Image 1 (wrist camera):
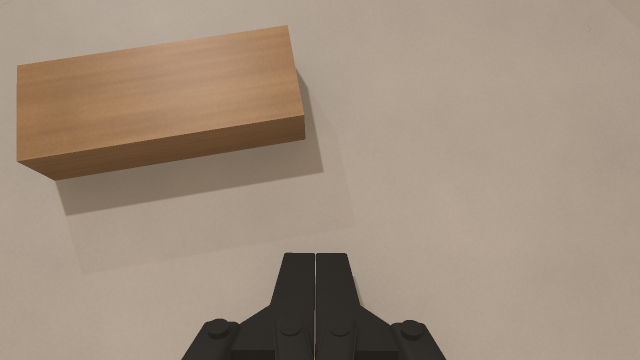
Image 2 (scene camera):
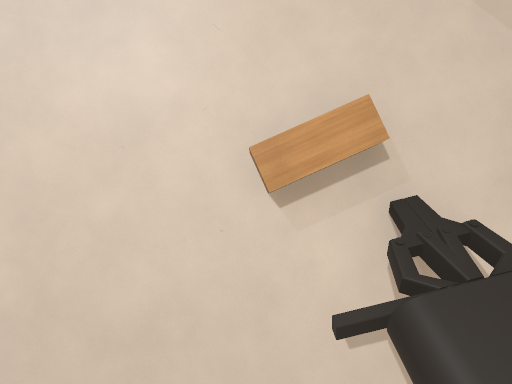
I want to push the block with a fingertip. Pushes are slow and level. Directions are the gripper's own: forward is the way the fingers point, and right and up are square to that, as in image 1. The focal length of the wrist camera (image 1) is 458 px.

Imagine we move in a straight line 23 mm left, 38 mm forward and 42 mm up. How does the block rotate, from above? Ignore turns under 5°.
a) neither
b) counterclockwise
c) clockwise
b

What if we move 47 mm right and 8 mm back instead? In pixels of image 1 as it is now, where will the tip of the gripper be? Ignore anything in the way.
(495, 287)
